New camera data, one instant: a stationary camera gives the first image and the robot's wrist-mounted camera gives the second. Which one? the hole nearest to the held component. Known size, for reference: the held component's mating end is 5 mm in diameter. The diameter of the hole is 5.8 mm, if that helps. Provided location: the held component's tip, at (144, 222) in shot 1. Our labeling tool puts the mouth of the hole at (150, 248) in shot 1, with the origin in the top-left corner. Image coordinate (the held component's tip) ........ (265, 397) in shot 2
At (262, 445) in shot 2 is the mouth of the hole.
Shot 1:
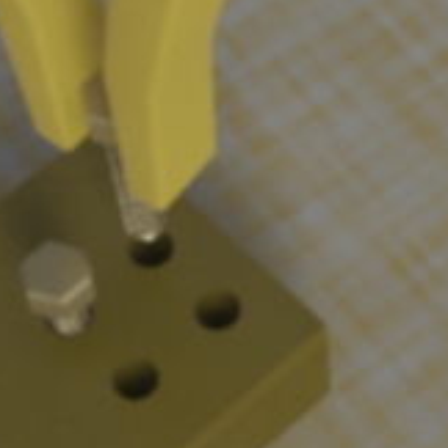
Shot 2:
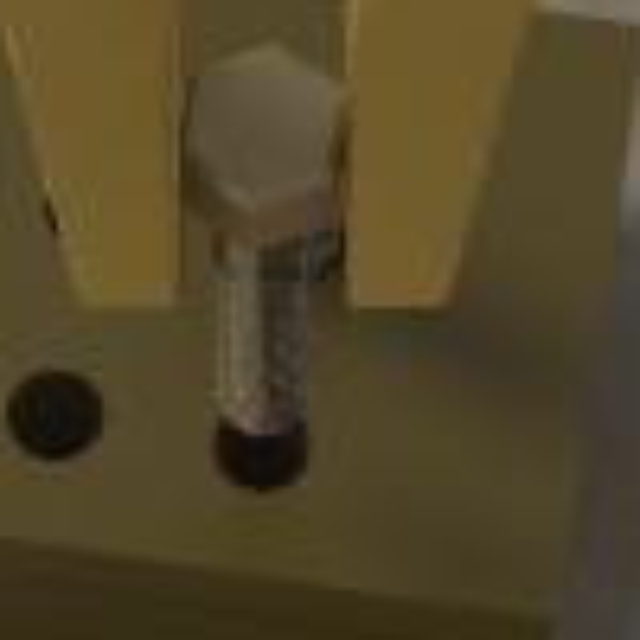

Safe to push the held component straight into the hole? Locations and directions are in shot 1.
Yes. It's lined up and straight, so push it straight in.
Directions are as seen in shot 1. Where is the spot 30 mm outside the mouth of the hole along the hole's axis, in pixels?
(121, 114)
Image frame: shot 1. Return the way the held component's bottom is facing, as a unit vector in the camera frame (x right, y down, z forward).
[0.04, 0.40, 0.92]
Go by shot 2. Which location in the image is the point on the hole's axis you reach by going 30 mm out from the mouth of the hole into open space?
(262, 164)
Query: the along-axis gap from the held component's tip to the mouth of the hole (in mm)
6.0
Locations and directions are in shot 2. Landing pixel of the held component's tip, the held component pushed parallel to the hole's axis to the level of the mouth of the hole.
(265, 446)
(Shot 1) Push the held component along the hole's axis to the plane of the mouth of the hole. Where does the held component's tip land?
(149, 247)
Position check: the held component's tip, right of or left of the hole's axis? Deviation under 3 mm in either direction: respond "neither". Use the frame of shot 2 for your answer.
neither
